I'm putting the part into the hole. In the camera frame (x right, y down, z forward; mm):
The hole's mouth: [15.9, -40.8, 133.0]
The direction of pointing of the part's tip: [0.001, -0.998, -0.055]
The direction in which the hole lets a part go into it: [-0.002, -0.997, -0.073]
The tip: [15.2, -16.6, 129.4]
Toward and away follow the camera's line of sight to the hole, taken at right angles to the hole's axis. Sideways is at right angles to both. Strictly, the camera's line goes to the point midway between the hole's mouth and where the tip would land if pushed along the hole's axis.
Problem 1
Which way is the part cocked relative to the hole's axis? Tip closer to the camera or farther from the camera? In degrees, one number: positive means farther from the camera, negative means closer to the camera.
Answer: 1
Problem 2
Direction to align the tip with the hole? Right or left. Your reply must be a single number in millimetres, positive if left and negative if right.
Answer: -0.1
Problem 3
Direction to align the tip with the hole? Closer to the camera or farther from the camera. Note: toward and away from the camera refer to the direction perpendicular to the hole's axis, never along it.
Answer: Farther
